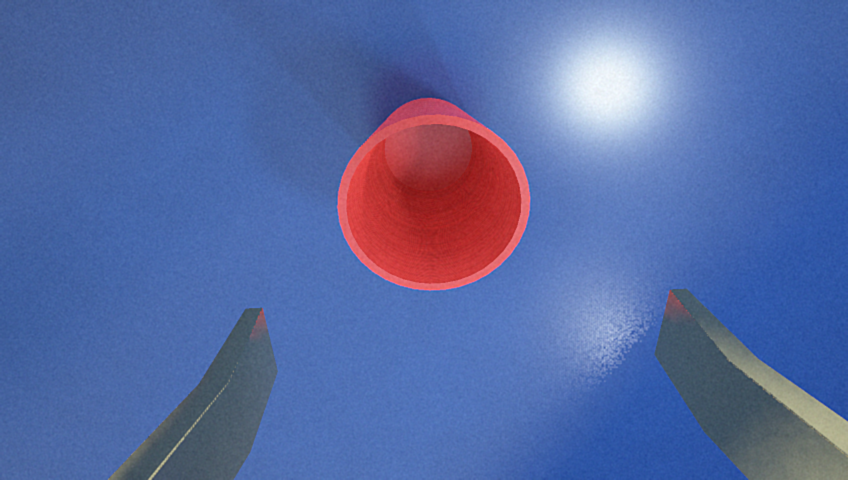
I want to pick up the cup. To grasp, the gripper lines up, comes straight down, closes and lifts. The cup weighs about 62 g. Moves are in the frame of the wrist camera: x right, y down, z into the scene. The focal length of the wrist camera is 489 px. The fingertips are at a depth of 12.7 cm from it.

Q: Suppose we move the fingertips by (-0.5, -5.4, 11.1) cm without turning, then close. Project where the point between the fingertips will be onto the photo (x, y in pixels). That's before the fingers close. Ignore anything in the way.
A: (437, 178)

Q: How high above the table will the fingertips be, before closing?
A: 4.3 cm

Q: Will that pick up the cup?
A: Yes

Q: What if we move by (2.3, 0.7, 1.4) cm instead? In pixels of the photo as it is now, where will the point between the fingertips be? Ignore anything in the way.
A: (541, 346)

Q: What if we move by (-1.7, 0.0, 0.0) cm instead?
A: (400, 332)

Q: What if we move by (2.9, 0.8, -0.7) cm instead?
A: (584, 370)

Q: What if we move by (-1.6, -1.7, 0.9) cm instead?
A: (405, 264)
